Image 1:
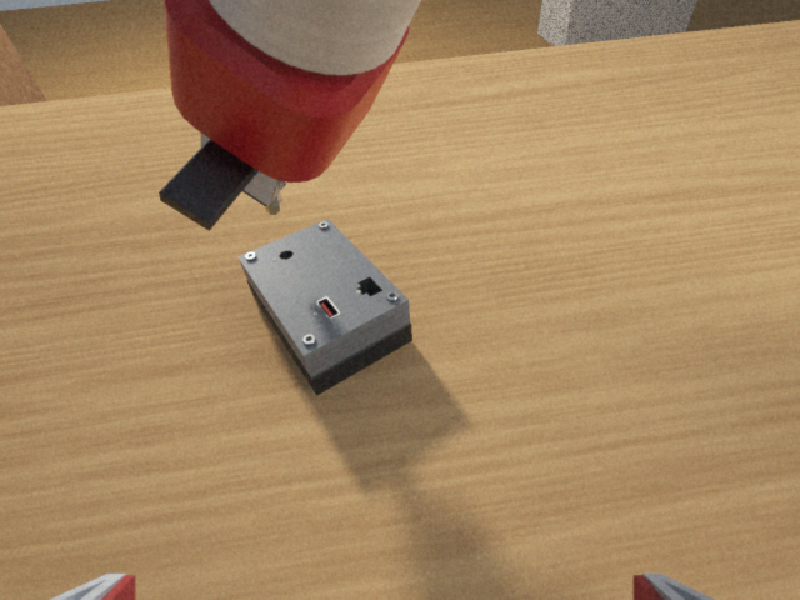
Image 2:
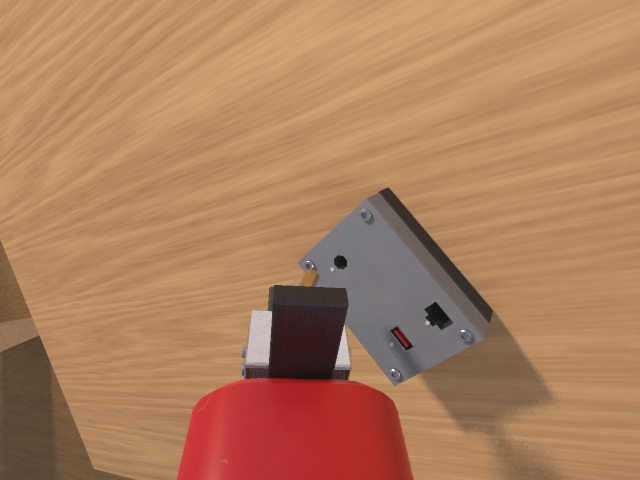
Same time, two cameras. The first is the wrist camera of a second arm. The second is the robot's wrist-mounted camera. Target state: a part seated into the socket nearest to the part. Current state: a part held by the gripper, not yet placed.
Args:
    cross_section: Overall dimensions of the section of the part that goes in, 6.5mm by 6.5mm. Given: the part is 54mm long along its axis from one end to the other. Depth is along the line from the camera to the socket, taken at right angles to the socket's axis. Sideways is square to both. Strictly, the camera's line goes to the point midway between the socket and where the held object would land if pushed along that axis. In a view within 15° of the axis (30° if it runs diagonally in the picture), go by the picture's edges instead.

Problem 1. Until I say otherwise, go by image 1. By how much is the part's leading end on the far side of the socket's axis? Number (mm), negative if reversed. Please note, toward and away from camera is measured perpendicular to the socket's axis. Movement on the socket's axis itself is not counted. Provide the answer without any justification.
2.6
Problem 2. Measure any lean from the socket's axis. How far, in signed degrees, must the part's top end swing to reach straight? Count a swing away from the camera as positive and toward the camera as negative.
+19°
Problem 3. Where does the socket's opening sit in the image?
[286, 255]
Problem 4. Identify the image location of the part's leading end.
[273, 209]
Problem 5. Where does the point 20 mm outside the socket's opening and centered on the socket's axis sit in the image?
[276, 223]
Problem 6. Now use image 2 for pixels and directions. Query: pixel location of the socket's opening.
[340, 262]
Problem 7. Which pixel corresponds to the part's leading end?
[312, 275]
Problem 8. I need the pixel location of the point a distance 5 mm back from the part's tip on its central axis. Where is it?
[309, 282]
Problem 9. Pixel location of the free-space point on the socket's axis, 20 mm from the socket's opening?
[321, 275]
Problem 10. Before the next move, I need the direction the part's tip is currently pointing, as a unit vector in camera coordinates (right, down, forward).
[0.27, -0.52, 0.81]
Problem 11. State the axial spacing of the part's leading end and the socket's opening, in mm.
26.4 mm
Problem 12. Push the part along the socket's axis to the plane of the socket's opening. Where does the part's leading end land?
[339, 257]
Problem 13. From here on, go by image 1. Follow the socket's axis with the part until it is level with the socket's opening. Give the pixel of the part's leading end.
[286, 251]
